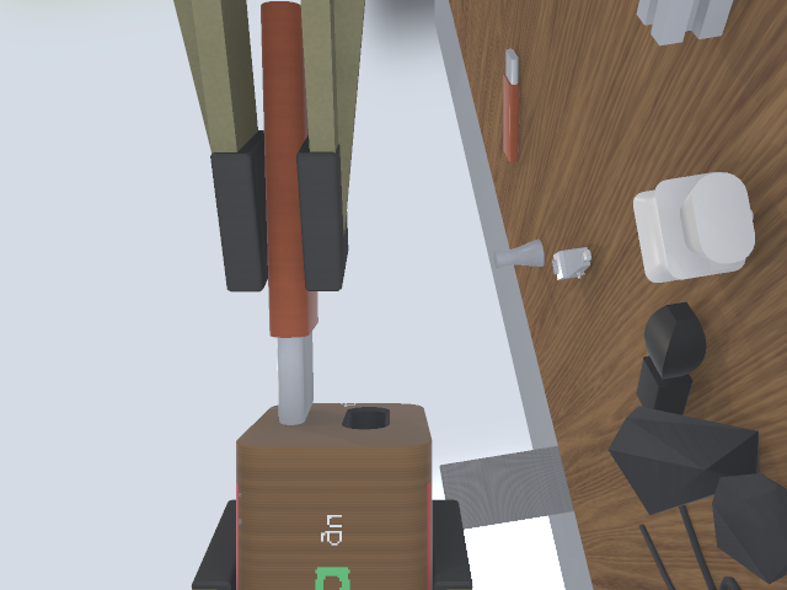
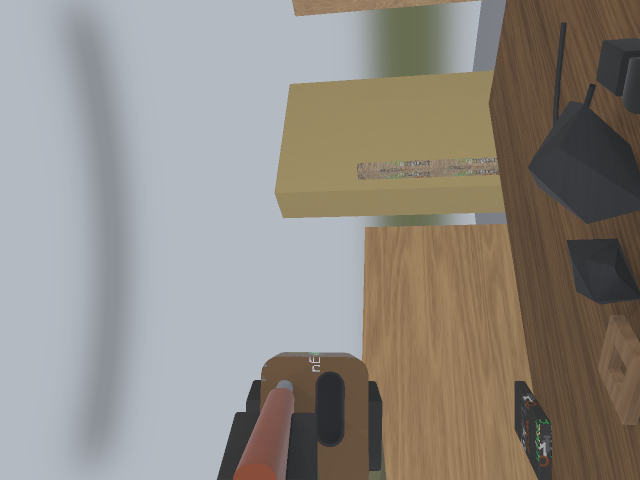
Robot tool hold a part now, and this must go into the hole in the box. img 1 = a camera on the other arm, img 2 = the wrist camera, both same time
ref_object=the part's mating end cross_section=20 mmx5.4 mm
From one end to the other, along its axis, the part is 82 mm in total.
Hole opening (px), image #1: (367, 417)
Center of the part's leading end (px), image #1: (297, 411)
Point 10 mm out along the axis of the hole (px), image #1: (367, 371)
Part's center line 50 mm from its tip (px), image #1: (291, 179)
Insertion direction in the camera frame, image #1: [0.00, 1.00, 0.01]
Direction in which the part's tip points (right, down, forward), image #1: [0.01, 0.99, 0.11]
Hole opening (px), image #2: (329, 408)
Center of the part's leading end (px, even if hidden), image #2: (284, 409)
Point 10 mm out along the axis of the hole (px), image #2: (330, 413)
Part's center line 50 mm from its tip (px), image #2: (270, 462)
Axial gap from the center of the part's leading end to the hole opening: 1 mm
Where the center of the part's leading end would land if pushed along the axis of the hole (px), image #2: (284, 409)
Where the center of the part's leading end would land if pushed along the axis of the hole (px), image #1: (297, 417)
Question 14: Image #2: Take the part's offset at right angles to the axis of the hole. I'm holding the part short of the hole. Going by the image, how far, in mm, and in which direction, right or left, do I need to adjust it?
15 mm, right
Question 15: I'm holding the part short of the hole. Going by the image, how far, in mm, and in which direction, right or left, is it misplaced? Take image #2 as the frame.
15 mm, left
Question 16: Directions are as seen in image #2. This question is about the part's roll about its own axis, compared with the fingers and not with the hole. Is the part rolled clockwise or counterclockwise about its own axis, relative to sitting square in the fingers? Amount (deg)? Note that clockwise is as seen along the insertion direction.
0°
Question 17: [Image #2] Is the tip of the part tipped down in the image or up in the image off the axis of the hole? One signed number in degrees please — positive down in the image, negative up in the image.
-6
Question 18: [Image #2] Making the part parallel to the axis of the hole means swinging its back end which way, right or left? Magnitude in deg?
0°
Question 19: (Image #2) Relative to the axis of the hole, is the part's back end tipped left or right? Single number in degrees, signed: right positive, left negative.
0
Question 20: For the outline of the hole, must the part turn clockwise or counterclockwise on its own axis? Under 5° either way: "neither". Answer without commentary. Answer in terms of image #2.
neither
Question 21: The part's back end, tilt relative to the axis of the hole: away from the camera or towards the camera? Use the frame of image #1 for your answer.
Towards
